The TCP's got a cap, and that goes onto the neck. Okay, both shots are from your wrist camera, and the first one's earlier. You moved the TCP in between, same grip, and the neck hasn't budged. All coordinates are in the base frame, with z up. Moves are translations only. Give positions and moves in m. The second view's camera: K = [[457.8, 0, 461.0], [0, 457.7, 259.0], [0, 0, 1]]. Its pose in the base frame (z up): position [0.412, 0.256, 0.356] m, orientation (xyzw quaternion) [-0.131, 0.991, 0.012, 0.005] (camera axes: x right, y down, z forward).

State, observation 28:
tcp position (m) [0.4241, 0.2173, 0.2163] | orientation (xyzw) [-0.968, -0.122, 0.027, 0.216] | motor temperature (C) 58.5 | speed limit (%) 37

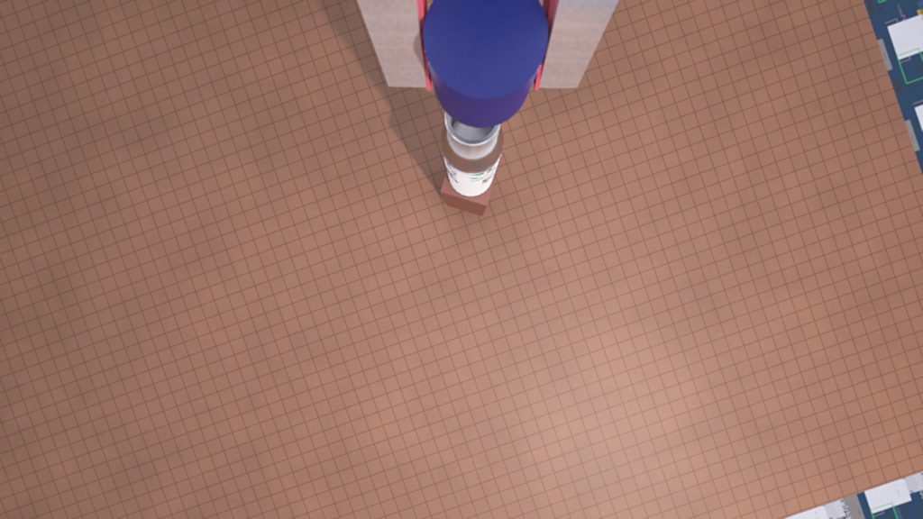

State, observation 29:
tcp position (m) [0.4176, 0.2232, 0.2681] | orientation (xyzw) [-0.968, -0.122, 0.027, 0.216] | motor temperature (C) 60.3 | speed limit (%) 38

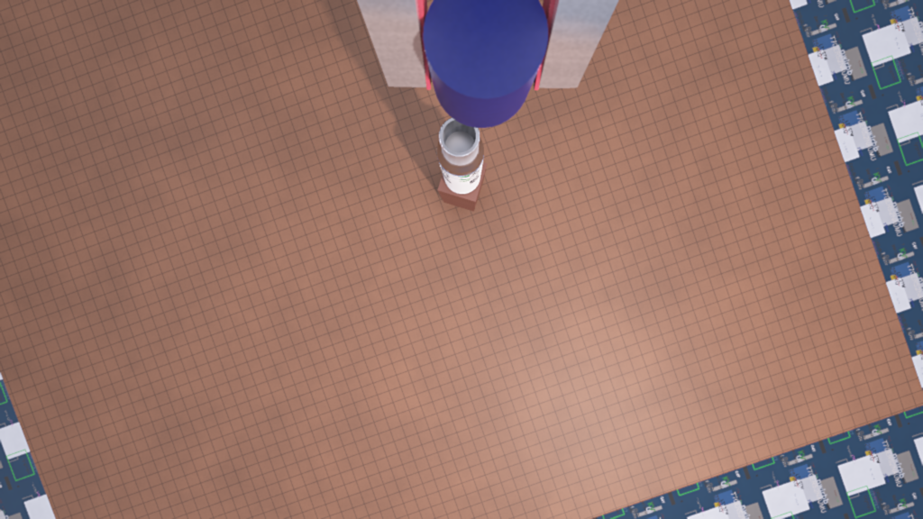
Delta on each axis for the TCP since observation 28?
[-0.0065, 0.0059, 0.0518]
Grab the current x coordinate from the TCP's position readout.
0.4176
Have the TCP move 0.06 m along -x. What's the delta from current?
[-0.0600, 0.0000, 0.0000]
